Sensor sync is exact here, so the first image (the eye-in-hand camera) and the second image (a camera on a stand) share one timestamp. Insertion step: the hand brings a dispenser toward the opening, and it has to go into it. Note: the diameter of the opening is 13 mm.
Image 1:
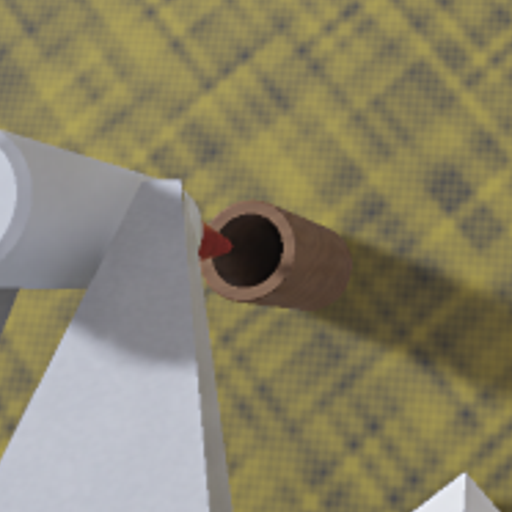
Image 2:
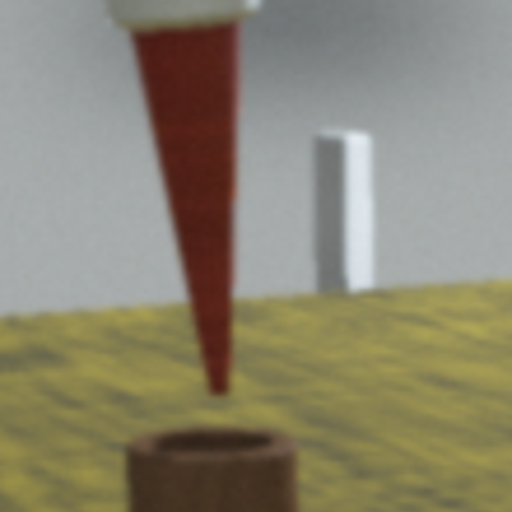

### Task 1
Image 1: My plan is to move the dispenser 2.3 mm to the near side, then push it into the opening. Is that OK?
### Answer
No. Tilt the dispenser's rear end 5° to the far side, pivoting on its tip. Then make that move, and slide it straight in.
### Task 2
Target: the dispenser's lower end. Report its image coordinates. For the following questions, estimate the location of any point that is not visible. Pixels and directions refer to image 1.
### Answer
[225, 246]
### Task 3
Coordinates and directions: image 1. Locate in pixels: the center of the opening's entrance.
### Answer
[247, 250]
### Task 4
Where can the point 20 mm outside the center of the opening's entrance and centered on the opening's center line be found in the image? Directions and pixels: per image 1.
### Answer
[206, 239]
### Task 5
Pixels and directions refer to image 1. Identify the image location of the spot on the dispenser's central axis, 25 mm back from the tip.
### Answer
[180, 239]
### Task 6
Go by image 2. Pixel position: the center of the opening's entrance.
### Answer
[212, 441]
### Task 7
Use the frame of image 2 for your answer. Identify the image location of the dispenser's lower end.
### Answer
[220, 393]
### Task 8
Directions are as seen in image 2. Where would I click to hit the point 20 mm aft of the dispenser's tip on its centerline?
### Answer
[202, 203]
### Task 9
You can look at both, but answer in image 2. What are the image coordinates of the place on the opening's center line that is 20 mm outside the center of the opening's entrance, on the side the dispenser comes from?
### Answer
[207, 250]
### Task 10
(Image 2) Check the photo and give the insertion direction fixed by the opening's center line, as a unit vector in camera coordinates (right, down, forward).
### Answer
[0.01, 0.97, 0.22]
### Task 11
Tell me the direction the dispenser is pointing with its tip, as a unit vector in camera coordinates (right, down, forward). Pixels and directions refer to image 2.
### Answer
[0.07, 0.96, 0.28]
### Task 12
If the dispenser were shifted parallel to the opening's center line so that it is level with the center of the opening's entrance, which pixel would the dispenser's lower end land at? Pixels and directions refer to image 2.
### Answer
[221, 437]
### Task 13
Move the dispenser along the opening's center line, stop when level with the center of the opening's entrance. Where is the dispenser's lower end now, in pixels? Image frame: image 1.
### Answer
[234, 249]
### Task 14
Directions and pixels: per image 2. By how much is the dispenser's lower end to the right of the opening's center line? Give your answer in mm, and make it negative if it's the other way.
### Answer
1.0
